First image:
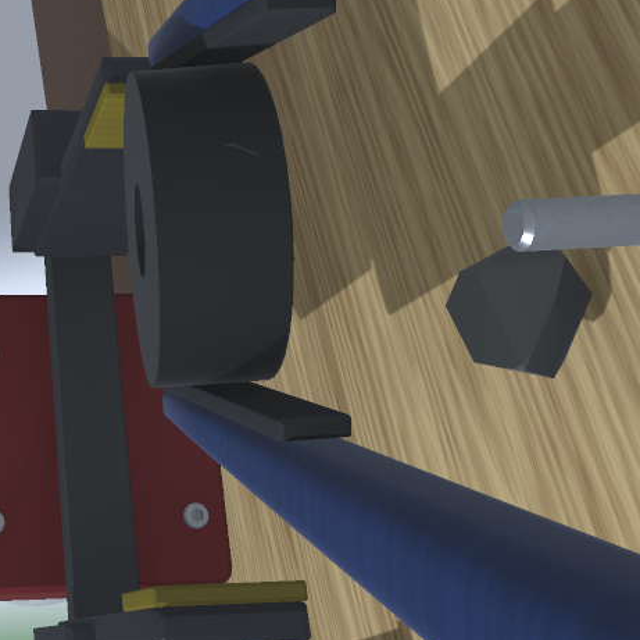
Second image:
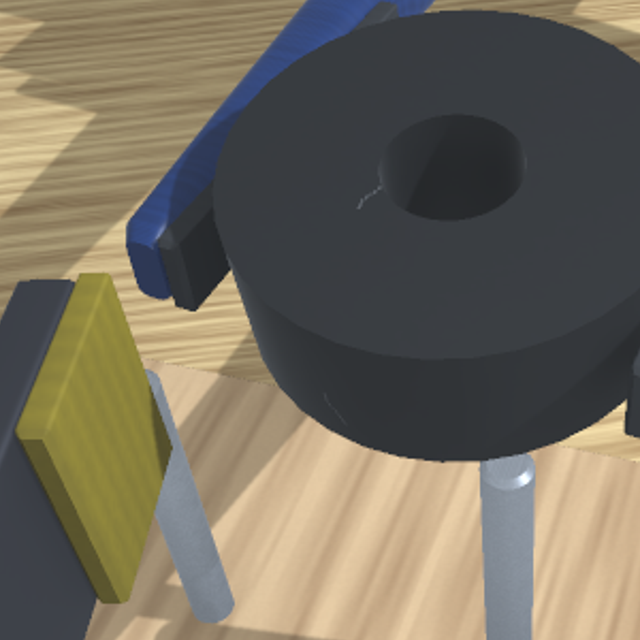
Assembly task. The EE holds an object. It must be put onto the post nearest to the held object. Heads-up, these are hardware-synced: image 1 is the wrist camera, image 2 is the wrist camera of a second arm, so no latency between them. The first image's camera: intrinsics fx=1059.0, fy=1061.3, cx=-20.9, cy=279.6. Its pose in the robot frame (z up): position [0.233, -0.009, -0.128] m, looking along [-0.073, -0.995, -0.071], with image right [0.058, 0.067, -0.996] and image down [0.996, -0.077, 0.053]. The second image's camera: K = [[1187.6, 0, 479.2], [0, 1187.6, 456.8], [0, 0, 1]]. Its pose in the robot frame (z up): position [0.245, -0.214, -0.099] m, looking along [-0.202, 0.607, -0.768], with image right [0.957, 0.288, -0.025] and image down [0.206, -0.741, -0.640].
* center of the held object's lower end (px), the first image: (256, 221)
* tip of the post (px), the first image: (512, 226)
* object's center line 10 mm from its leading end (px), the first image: (174, 228)
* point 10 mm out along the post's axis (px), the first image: (433, 230)
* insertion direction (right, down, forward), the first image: [1.00, -0.05, 0.07]
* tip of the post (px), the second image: (507, 463)
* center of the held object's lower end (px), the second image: (464, 282)
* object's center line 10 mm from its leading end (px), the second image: (456, 204)
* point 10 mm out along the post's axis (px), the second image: (506, 403)
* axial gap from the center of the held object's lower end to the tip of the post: 30.2 mm
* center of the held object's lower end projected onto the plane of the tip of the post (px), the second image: (473, 488)
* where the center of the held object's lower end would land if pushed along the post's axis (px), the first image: (490, 210)
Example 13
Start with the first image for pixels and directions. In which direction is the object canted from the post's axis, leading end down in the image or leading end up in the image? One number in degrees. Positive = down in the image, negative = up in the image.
-1
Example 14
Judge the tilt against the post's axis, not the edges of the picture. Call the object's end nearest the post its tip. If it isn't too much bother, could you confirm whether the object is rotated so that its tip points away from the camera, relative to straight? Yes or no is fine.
No
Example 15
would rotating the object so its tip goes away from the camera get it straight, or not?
yes
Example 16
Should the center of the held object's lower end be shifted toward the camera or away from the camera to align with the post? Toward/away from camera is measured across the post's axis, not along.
toward
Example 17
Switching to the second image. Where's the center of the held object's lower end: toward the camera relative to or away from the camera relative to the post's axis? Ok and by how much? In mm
3.5 mm toward
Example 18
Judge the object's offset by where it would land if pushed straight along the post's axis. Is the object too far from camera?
No
